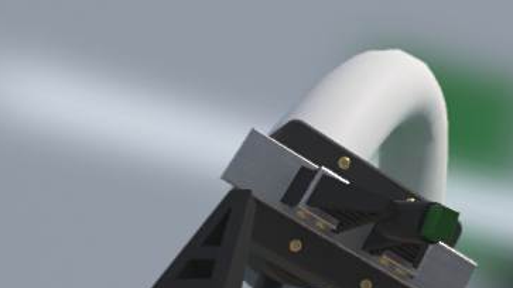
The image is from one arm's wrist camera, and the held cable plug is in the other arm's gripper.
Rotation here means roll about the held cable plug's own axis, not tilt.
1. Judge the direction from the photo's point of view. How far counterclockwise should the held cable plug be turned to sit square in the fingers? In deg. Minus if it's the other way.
-8
